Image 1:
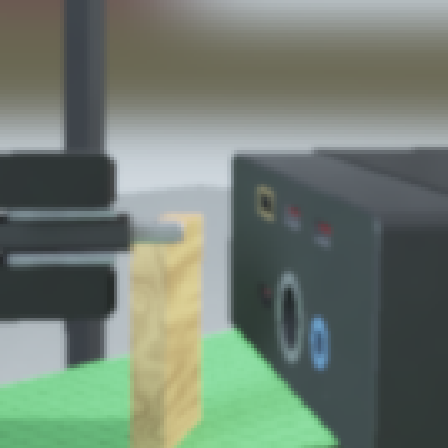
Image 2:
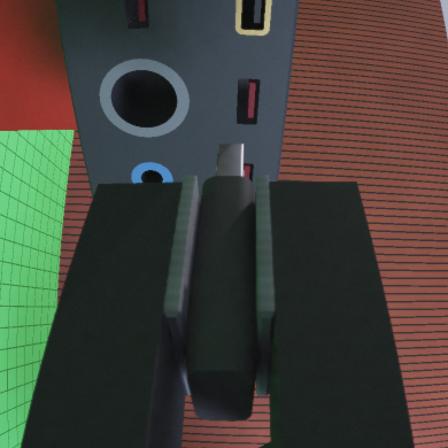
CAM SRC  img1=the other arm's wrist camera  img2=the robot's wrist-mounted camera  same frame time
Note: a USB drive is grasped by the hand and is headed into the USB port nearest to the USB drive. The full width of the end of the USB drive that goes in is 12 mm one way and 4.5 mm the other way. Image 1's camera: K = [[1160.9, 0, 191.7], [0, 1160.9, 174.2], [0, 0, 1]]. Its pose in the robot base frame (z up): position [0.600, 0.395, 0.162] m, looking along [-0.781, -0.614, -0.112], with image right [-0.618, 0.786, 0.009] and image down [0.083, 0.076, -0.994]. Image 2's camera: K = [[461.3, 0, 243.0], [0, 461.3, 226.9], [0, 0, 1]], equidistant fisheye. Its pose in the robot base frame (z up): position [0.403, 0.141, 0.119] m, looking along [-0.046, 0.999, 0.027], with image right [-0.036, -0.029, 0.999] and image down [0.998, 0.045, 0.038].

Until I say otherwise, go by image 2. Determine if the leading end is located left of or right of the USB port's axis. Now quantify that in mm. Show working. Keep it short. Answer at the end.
Leading end at (231, 170), USB port at (247, 102)
Gap along the axis ≈ 26.6 mm
Pushed straight in, it lands at (235, 98)
Its miss has a component of 12.9 px left
Scale that way ≈ 4.31 px/mm
Offset = 12.9 / 4.31 = 3.0 mm
So: left, 3.0 mm

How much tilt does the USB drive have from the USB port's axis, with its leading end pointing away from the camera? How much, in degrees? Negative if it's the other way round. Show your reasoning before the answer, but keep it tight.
Leading end at (231, 170)
30 mm back along its center line: (225, 296)
If it were straight, that would be at (226, 305)
The difference has a component of 8.0 px toward the camera
At about 4.05 px/mm, that's 8.0 / 4.05 = 2.0 mm
Its rear end leans asin(2.0 / 30) = 4° that way, so its leading end points away from the camera
So: +4

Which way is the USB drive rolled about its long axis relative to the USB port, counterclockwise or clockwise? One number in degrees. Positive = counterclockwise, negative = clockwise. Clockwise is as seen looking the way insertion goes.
+3

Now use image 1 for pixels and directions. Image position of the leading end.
(180, 230)

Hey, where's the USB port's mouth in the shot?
(291, 216)

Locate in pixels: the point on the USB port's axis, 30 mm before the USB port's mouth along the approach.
(167, 219)

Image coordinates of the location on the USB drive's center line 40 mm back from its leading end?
(8, 233)

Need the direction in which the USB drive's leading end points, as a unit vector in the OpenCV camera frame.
[0.99, -0.01, 0.12]

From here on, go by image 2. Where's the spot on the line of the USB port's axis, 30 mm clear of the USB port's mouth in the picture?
(247, 186)

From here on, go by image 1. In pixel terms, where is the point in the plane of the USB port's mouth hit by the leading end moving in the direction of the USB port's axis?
(290, 228)
